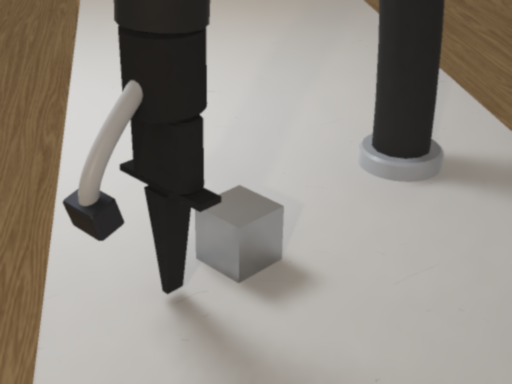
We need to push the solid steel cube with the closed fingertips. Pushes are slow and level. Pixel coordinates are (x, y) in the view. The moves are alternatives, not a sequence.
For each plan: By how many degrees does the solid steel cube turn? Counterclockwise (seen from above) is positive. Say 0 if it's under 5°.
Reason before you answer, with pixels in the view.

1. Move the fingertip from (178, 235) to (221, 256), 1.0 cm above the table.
Center of mass: (239, 232)
Looking along the push, its line passes 1.9 cm right of the center of mass.
Pushing on the right turns it counterclockwise.
Answer: 26

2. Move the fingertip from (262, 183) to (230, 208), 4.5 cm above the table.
Center of mass: (239, 232)
Looking along the push, its line passes 1.1 cm right of the center of mass.
Pushing on the right turns it counterclockwise.
Answer: 25

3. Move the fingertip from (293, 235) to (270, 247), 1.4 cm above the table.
Center of mass: (239, 232)
Looking along the push, its line passes 2.2 cm left of the center of mass.
Pushing on the left turns it clockwise.
Answer: -18

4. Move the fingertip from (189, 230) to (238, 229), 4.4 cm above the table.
Center of mass: (239, 232)
Looking along the push, its line passes 2.5 cm right of the center of mass.
Pushing on the right turns it counterclockwise.
Answer: 26

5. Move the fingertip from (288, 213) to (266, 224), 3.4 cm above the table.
Center of mass: (239, 232)
Looking along the push, its line passes 1.6 cm left of the center of mass.
Pushing on the left turns it clockwise.
Answer: -14

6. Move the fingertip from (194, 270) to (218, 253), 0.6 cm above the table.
Center of mass: (239, 232)
Looking along the push, its line passes 1.4 cm left of the center of mass.
Pushing on the left turns it clockwise.
Answer: -8

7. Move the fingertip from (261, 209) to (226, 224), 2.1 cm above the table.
Center of mass: (239, 232)
Looking along the push, its line passes 2.4 cm right of the center of mass.
Pushing on the right turns it counterclockwise.
Answer: 30
